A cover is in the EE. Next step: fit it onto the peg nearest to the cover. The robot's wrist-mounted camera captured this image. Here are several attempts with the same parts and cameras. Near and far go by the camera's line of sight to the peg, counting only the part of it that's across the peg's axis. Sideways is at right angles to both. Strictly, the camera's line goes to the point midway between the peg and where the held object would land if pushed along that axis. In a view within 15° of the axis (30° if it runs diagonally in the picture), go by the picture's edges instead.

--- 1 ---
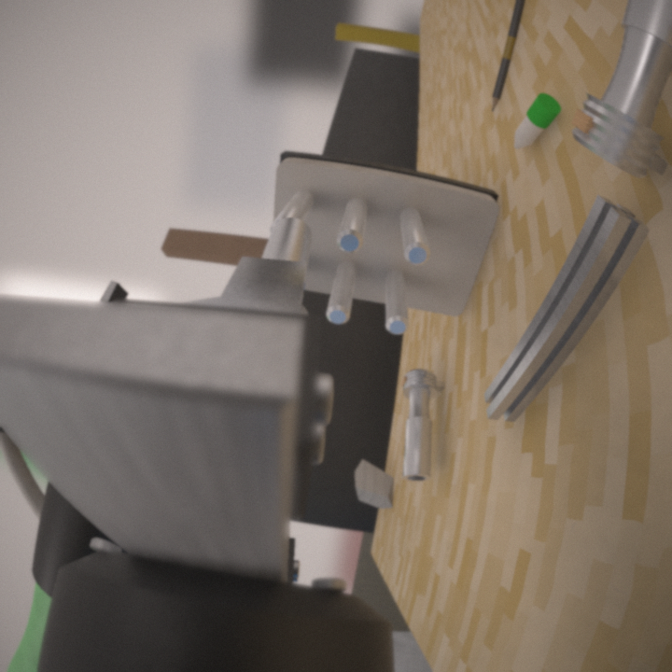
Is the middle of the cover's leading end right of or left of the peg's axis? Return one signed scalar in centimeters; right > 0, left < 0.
0.52
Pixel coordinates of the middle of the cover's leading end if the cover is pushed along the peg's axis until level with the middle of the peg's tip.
[293, 233]
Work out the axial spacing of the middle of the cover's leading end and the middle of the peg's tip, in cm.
0.31 cm

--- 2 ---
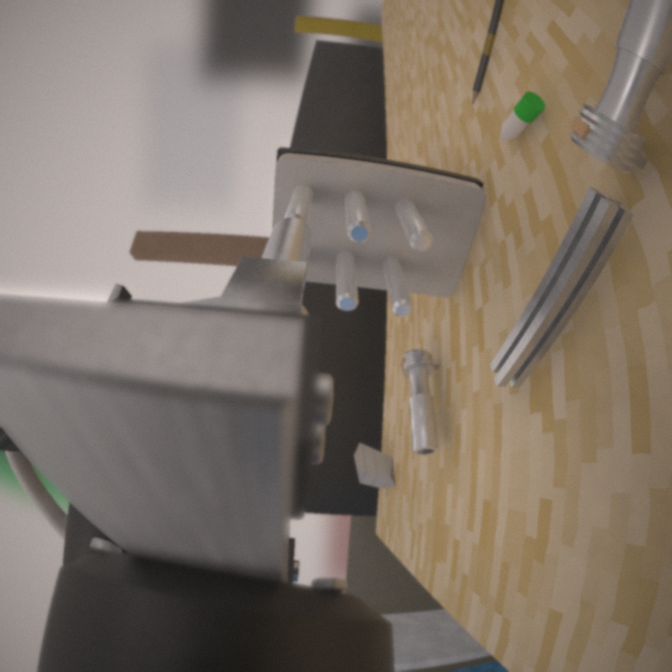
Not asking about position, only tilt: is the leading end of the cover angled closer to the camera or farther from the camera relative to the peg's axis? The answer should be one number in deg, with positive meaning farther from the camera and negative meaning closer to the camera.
0
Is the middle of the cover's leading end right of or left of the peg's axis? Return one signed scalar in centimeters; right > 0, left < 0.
0.00
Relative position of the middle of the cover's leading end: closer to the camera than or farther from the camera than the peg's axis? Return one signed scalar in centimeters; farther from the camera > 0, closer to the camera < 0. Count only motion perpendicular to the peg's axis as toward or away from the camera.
0.00
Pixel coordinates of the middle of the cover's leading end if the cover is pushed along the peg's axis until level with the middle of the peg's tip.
[294, 226]
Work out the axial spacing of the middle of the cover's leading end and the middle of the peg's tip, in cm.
1.26 cm

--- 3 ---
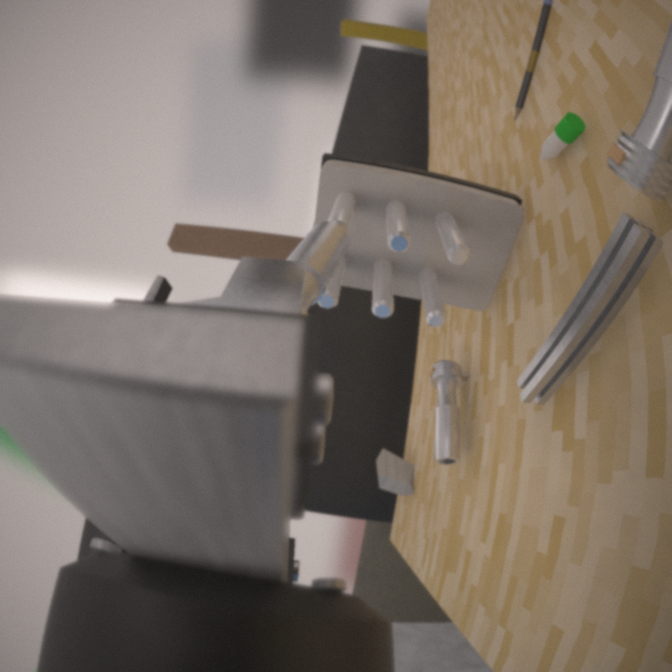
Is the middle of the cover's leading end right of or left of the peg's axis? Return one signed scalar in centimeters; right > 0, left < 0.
-0.24
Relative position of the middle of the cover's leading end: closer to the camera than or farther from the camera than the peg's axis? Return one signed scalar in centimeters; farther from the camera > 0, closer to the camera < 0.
-0.33
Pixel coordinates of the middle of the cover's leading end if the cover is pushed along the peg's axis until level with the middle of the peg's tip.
[333, 225]
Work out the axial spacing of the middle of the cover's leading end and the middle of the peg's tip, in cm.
1.94 cm

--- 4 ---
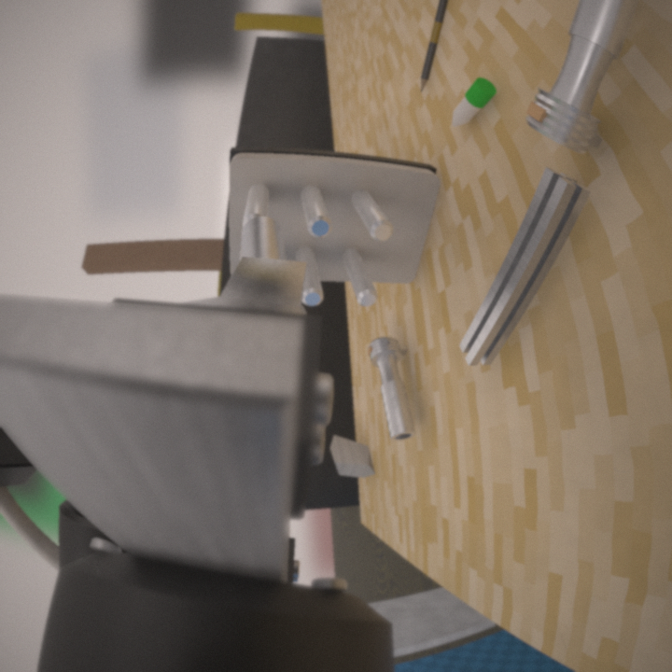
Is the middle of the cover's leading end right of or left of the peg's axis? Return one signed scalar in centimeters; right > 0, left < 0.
0.40
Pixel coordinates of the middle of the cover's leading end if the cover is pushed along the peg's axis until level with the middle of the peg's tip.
[262, 225]
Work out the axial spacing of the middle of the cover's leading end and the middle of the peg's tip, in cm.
1.18 cm
